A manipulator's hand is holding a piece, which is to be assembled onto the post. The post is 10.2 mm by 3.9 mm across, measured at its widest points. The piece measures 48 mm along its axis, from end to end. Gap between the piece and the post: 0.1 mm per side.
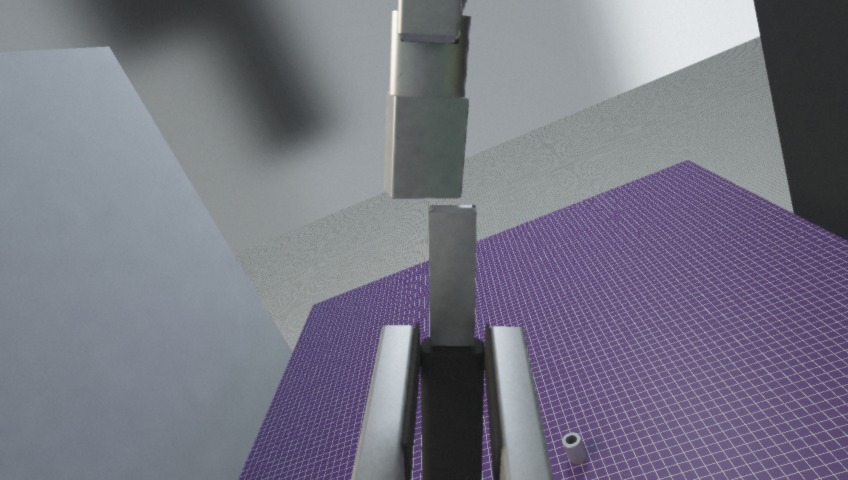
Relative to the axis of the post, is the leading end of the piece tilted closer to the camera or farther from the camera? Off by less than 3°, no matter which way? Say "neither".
neither
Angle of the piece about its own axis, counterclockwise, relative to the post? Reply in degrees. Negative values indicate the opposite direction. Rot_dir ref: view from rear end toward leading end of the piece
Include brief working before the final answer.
Across its leading end, its midline runs from (387, 193) to (455, 193)
Matched to the post, that would run from (386, 191) to (457, 195)
So it's rolled about 17° counterclockwise
Answer: 17
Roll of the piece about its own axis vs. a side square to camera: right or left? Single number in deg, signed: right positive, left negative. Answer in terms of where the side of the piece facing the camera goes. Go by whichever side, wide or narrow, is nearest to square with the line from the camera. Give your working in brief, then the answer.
Across its leading end, its midline runs from (387, 193) to (455, 193)
Square to the camera, that would run from (386, 191) to (457, 195)
So it's rolled about 15° right
Answer: 15
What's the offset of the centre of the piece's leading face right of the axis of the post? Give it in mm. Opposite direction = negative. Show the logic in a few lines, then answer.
Leading end at (421, 193), post at (452, 206)
Gap along the axis ≈ 2.2 mm
Pushed straight on, it lands at (422, 203)
Its miss has a component of 30.3 px left
Scale that way ≈ 4.64 px/mm
Offset = 30.3 / 4.64 = 6.5 mm
Answer: -6.5
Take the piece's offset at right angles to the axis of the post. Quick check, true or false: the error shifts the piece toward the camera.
False
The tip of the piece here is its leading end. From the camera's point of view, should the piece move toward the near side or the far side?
Toward the near side.
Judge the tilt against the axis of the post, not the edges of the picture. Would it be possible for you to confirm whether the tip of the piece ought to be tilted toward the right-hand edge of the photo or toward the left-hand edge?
It ought to be tilted toward the right-hand edge.
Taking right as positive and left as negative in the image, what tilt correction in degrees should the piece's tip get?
4°
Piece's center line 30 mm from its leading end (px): (430, 46)
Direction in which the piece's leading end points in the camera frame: [-0.05, 0.94, 0.34]
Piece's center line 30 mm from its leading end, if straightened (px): (419, 46)
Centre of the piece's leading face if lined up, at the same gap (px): (452, 196)
